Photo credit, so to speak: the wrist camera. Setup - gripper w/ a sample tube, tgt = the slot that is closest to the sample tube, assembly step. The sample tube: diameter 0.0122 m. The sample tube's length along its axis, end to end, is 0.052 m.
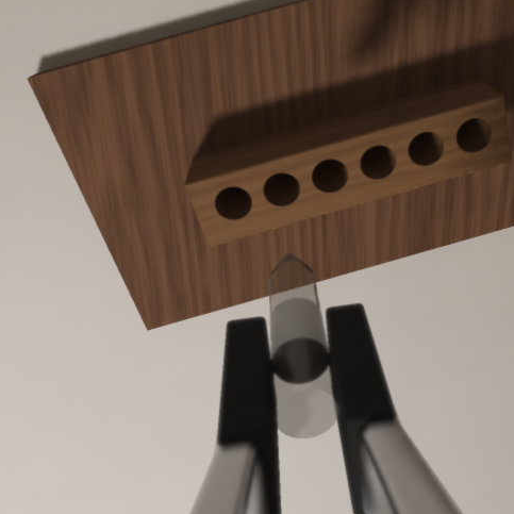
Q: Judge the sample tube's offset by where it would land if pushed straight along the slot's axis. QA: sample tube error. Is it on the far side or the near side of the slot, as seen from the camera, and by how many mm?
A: Far side, 3.5 mm
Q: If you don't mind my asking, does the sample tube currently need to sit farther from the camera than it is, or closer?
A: closer
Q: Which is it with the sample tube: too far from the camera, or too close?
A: Too far from the camera, 3.5 mm.
